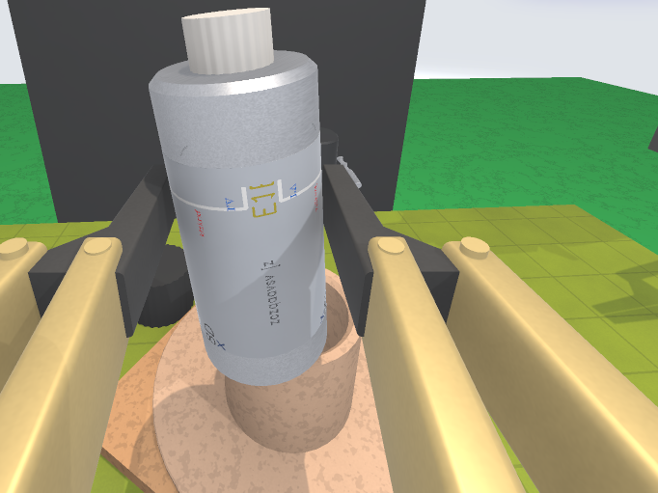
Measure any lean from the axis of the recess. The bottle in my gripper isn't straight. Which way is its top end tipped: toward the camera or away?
Toward the camera.
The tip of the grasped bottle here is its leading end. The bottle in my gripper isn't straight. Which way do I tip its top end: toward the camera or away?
Away from the camera.
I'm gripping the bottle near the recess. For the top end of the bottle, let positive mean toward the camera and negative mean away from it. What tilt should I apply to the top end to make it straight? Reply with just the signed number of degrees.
-1.7
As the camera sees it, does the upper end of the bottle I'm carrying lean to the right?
No
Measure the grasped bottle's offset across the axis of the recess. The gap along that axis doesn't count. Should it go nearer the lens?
No
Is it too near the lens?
Yes
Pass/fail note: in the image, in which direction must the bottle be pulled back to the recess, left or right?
Right
